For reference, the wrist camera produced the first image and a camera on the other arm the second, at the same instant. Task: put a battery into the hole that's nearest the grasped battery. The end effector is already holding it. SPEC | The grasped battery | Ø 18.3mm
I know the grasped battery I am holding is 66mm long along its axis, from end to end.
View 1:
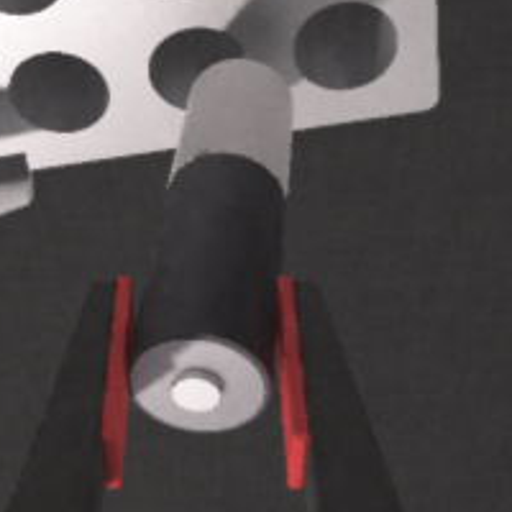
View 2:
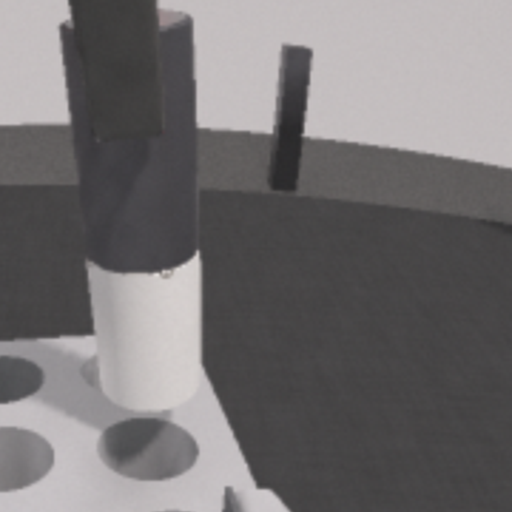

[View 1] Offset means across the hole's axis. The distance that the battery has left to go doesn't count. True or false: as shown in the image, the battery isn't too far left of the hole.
True
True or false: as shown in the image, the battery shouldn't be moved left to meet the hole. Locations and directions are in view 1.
False
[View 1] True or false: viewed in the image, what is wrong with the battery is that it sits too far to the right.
True
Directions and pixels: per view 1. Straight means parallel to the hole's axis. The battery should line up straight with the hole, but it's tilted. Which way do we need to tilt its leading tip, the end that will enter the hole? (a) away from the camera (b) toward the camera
b
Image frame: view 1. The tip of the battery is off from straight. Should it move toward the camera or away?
toward
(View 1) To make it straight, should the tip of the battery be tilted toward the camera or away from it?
The tip should be tilted 6° toward the camera.
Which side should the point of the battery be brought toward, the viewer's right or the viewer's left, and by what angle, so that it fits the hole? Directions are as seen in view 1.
The viewer's left, 7°
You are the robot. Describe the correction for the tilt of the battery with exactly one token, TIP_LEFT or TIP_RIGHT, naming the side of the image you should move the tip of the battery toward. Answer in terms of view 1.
TIP_LEFT
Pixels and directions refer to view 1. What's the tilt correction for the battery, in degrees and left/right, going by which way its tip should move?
7° left
